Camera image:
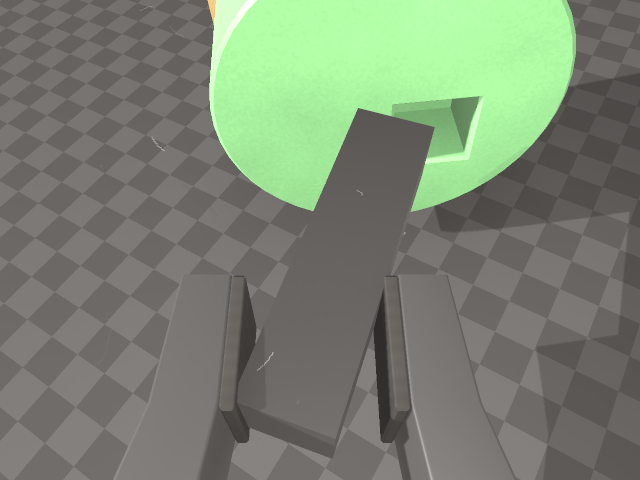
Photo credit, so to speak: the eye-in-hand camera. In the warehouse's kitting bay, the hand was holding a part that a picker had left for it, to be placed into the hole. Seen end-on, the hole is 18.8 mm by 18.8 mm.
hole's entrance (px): (432, 133)
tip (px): (391, 144)
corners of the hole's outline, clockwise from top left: (395, 106), (480, 98), (466, 157), (391, 164)
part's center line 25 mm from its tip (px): (358, 234)
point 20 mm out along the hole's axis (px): (450, 199)
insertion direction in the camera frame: [-0.06, -0.82, 0.57]
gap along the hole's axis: 6.9 mm
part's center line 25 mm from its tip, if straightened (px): (409, 236)

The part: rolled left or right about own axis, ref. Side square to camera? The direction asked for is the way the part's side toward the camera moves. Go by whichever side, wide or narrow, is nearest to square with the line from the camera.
left

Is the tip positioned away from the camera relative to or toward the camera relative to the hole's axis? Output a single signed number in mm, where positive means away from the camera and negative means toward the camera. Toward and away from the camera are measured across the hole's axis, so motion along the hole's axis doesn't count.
-7.5

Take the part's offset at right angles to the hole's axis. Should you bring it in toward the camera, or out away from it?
Out away from it

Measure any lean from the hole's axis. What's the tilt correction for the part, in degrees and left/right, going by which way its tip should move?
23° left

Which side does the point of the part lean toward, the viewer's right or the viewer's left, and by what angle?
The viewer's right, 23°

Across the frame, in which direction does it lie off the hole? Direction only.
left

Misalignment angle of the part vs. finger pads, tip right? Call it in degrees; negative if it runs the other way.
20

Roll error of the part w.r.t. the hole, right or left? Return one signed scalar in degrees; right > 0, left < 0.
4
